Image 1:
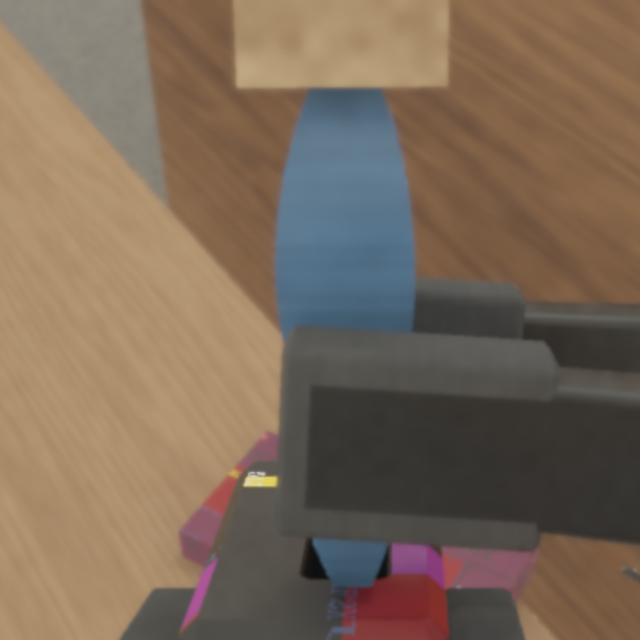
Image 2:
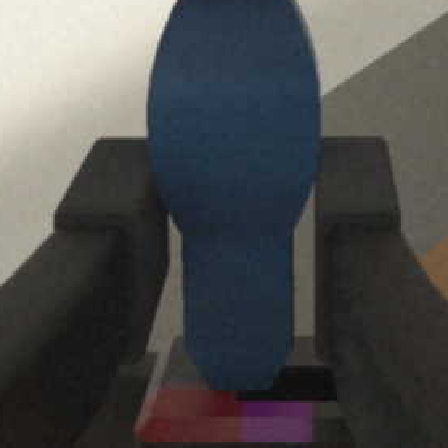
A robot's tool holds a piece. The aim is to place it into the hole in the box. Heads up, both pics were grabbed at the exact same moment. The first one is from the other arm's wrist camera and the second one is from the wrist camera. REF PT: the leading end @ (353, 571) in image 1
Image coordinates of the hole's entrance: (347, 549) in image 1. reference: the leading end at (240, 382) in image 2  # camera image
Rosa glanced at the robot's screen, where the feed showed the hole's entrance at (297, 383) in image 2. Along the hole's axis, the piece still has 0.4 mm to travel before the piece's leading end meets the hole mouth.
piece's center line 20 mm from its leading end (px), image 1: (350, 336)
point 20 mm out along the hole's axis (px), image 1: (344, 325)
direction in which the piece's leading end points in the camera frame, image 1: [0.01, 0.95, 0.30]
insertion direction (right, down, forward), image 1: [0.01, 0.95, 0.30]
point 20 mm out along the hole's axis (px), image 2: (296, 177)
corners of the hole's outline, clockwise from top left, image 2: (239, 367), (355, 366), (358, 400), (234, 400)
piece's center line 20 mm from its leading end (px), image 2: (238, 175)
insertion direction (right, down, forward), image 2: [0.00, 0.99, 0.12]
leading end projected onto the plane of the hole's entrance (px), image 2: (240, 386)
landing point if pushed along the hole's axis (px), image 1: (353, 576)

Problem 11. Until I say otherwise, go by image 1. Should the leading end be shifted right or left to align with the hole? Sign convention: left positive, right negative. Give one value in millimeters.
+0.5

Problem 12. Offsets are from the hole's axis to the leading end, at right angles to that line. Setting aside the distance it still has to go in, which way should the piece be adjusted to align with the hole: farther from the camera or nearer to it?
Farther

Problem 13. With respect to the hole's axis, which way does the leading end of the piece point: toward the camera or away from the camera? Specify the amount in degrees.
0°

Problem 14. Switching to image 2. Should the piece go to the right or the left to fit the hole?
It should go to the right.

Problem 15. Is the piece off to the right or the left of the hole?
It's off to the left.

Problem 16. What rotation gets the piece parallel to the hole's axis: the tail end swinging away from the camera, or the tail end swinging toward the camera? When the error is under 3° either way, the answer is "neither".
neither
